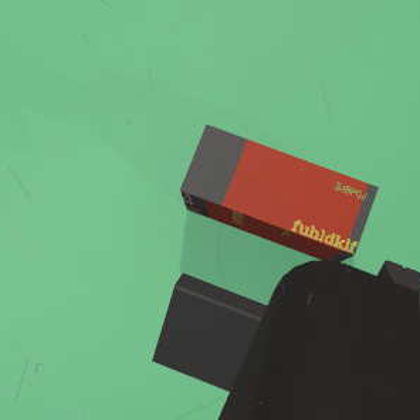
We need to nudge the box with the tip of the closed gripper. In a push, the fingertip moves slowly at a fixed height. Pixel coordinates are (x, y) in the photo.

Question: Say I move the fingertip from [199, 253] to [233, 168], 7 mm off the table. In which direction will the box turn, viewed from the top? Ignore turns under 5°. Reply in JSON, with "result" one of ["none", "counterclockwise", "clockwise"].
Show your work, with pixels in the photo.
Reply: In the photo, it goes mostly up.
The center of mass is at [274, 199]. Projected to the push's height, it's at [272, 204].
The push's line passes left of the center of mass.
Pushing up, left of the center of mass, turns it clockwise.
Answer: {"result": "clockwise"}
